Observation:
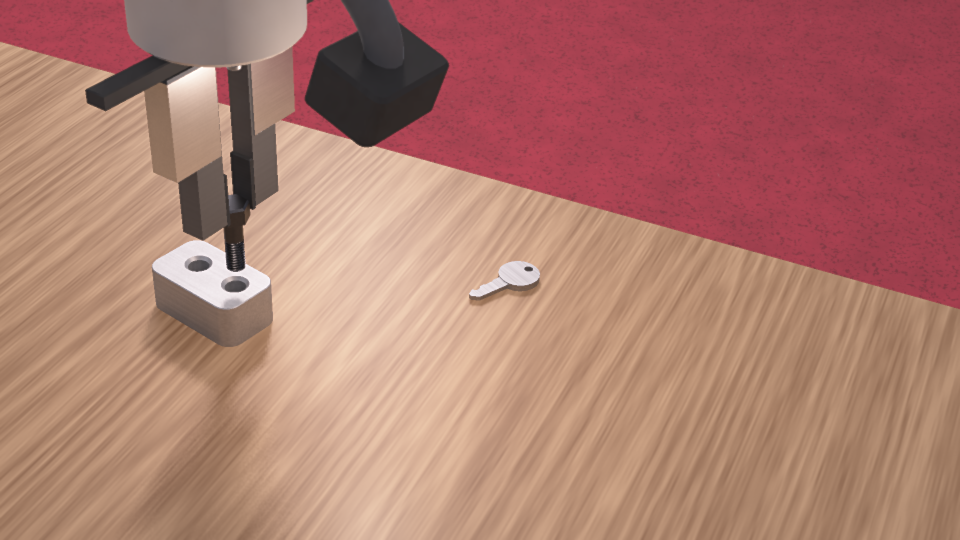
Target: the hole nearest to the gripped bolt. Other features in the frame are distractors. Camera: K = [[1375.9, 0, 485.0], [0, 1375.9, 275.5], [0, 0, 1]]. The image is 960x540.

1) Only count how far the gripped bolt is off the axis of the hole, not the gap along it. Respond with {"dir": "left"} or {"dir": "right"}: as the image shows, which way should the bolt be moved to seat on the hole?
{"dir": "left"}

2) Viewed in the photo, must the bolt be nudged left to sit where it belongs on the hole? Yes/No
Yes
